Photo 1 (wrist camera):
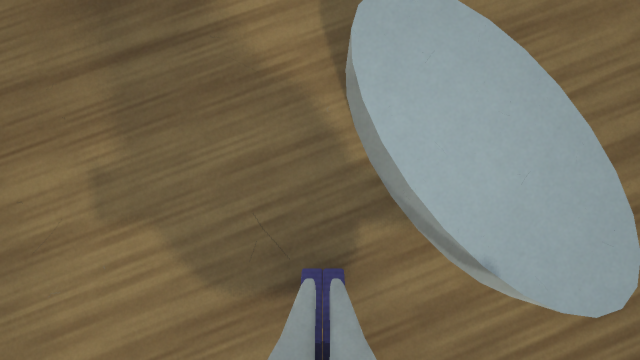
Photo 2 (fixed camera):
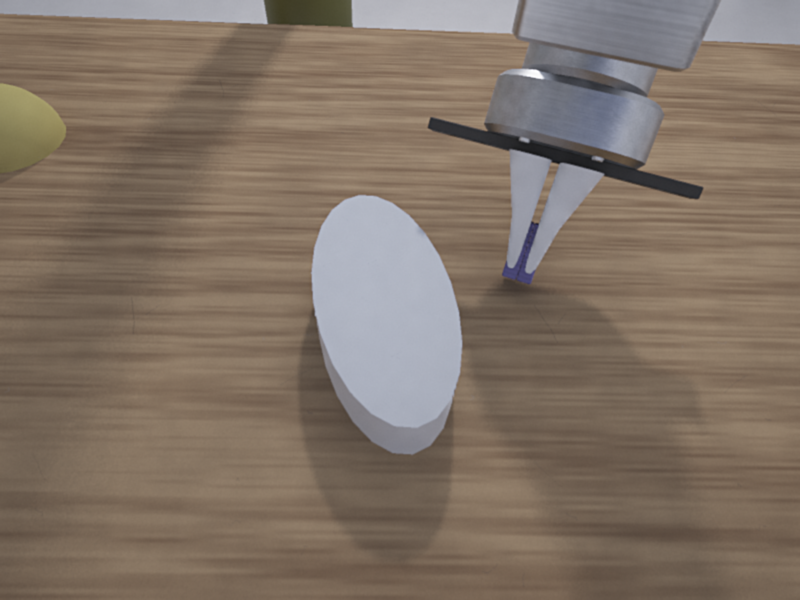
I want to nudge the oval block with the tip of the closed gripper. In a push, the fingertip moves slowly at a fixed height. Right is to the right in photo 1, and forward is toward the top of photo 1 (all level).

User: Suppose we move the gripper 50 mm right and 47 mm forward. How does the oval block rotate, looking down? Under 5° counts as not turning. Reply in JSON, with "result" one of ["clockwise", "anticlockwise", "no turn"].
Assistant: {"result": "no turn"}
